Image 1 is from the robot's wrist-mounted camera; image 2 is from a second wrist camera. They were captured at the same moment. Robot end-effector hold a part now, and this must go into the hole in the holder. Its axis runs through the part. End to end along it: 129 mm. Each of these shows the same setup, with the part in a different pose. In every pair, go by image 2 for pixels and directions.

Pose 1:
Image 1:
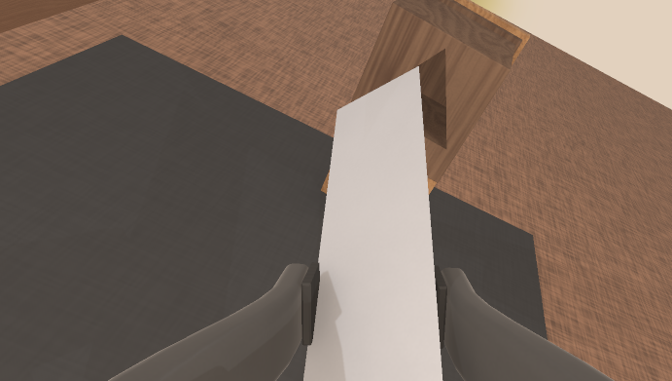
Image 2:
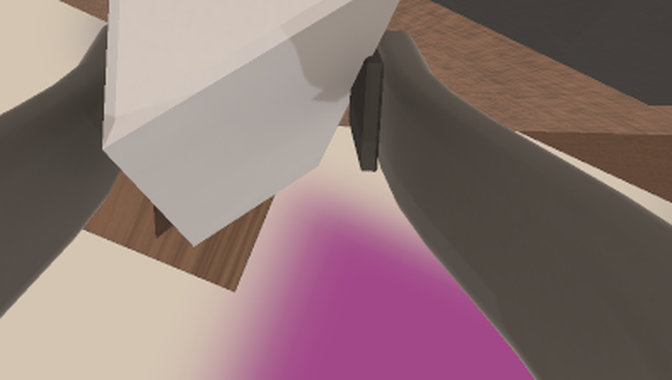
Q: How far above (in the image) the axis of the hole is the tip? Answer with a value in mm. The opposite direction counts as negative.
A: -3.1

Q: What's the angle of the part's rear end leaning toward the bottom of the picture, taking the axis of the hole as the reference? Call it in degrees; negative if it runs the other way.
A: -15

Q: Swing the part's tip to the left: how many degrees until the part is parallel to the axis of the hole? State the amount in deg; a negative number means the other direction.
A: 15
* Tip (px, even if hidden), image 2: (235,169)

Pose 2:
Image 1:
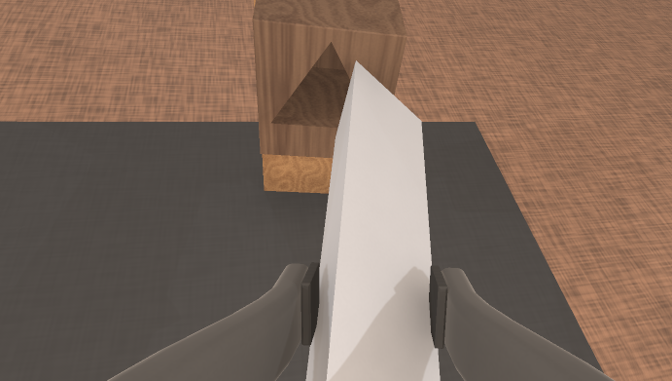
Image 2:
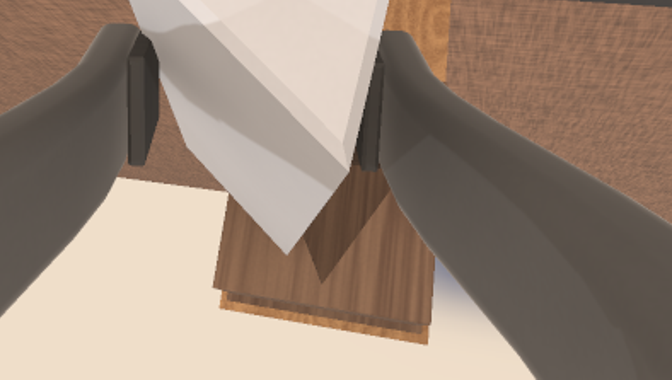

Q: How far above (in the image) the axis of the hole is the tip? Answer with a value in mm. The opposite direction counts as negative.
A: 2.4

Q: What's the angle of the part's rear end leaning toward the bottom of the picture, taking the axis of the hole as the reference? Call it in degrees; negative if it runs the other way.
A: 1

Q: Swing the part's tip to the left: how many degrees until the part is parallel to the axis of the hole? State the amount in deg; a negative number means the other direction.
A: -6
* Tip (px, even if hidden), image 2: (265,170)

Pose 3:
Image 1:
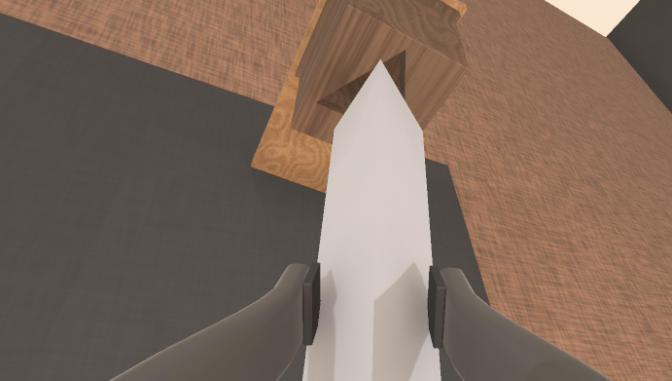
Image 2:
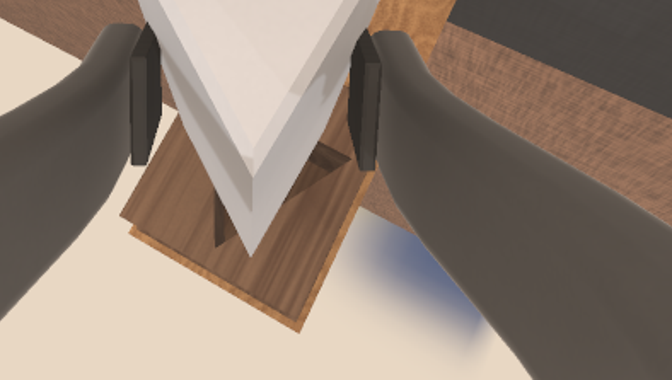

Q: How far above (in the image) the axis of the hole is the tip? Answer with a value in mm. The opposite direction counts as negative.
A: -3.2

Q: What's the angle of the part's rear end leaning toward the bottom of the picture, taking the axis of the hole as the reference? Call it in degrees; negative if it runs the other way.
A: -2

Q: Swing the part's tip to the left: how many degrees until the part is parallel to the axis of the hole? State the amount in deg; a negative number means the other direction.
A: -2
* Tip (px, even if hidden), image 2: (253,170)
